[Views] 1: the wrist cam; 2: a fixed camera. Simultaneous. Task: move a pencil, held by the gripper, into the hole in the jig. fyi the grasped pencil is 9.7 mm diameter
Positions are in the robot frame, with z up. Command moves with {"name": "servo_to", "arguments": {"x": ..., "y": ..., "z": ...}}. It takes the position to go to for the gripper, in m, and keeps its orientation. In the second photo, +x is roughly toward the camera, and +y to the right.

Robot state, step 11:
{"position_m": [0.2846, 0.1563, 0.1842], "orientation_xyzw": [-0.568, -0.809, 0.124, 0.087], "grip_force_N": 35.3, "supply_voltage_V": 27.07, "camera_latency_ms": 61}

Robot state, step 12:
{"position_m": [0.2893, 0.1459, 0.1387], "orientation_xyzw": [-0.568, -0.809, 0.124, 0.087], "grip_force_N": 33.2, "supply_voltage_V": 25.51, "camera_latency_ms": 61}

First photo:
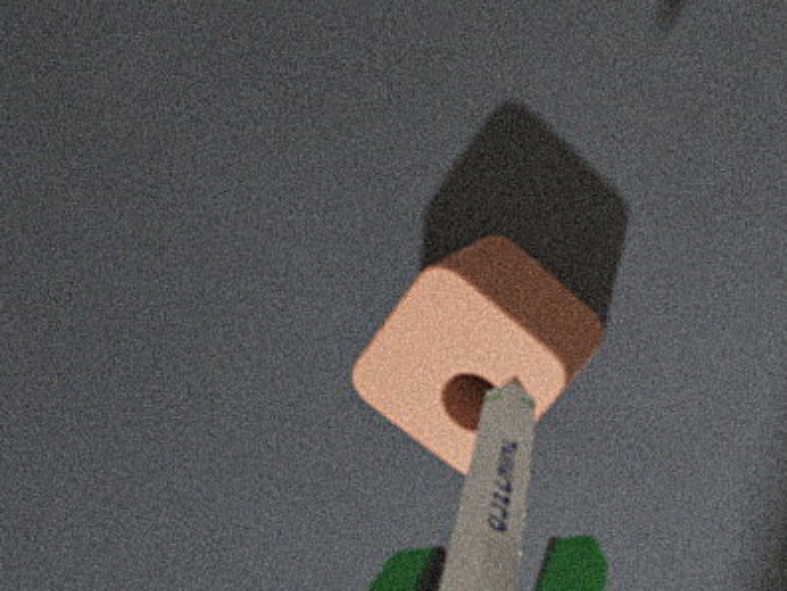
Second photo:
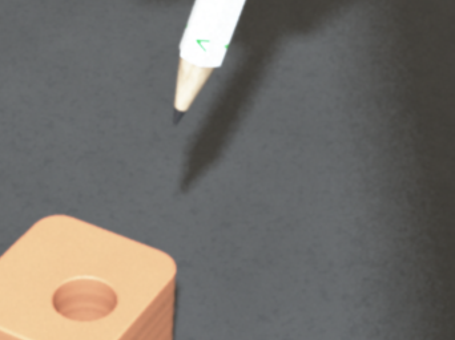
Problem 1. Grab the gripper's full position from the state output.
[0.2893, 0.1459, 0.1387]
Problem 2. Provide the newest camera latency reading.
61 ms
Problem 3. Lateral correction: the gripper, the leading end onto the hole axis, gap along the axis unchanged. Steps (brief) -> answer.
Now at [0.2893, 0.1459, 0.1387]
Move by [0.0222, -0.0194, 0.0000]
x: 0.2893 + 0.0222 = 0.3115
y: 0.1459 - 0.0194 = 0.1265
z: 0.1387 + 0.0000 = 0.1387
So: {"name": "servo_to", "arguments": {"x": 0.3115, "y": 0.1265, "z": 0.1387}}
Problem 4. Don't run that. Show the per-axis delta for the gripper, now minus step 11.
[0.0047, -0.0104, -0.0455]
